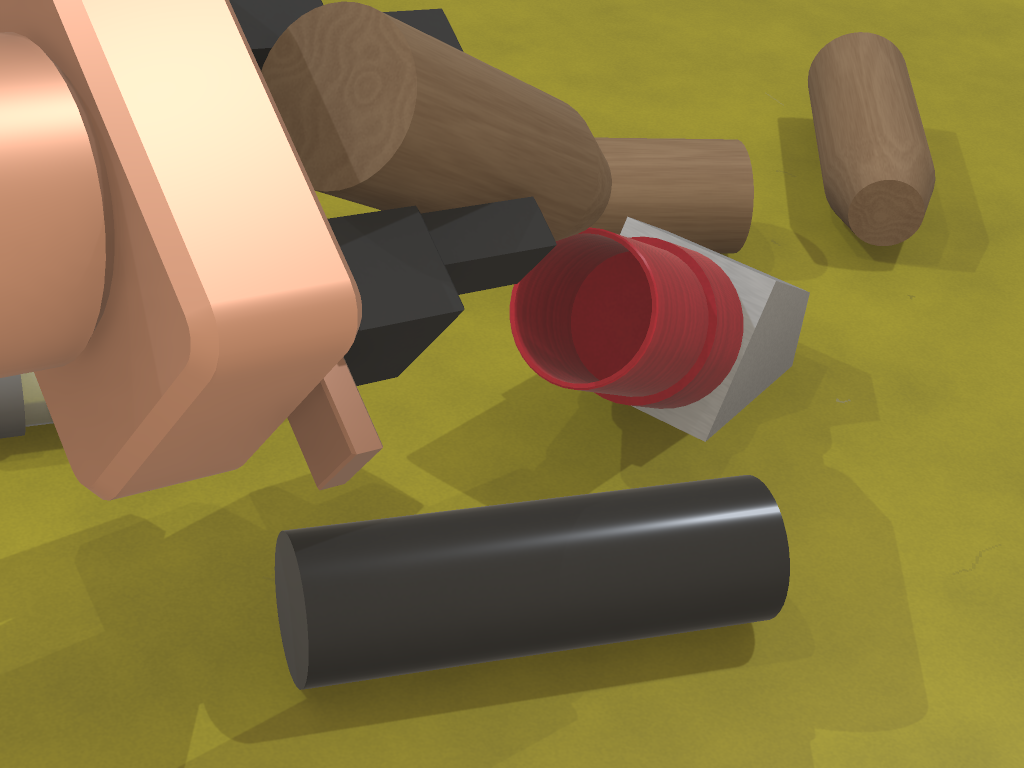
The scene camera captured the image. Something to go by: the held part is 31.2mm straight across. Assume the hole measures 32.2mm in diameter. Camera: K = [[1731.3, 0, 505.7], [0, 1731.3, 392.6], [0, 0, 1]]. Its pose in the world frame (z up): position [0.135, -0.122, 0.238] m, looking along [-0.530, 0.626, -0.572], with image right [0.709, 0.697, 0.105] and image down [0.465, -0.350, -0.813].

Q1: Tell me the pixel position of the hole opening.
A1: (581, 308)

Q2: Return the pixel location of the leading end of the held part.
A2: (566, 186)

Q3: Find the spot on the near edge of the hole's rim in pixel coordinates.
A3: (648, 329)

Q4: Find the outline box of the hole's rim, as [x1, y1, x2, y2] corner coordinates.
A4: [514, 233, 651, 383]

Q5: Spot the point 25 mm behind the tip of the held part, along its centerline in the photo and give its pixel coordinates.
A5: (512, 165)

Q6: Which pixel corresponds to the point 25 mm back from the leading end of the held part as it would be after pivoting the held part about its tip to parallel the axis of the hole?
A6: (512, 167)

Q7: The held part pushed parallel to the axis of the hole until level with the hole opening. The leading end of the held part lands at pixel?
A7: (586, 194)

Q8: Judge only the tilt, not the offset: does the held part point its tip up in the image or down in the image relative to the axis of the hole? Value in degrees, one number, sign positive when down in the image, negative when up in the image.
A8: 0

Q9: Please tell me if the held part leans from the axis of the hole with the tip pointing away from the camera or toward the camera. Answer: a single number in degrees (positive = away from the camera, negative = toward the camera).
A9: -1

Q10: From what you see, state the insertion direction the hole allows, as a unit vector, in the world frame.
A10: [-0.13, 0.85, -0.50]

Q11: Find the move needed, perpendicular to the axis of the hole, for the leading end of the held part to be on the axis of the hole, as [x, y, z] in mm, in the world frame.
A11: [11.1, -9.8, -19.5]

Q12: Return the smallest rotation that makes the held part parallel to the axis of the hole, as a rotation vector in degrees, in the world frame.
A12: [0, 0, 1]

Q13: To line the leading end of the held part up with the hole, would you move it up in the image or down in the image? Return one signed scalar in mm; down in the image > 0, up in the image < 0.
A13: 23.5

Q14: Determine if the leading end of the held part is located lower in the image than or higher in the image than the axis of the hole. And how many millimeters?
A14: 23.5 mm higher
